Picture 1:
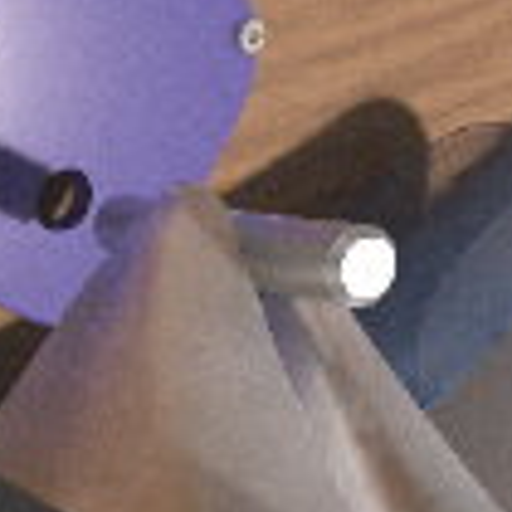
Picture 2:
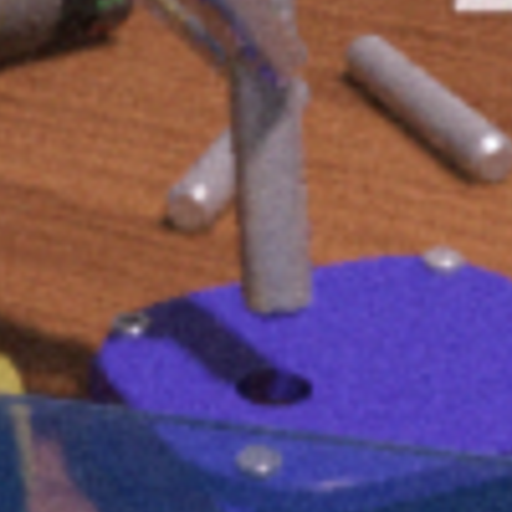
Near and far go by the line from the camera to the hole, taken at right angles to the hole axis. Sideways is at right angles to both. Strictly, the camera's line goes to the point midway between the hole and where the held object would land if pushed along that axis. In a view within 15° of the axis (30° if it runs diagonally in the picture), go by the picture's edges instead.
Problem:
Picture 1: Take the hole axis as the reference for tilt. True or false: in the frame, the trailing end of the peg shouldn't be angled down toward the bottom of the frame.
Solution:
False

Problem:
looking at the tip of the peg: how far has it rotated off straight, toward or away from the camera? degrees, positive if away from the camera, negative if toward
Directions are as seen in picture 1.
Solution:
+17°
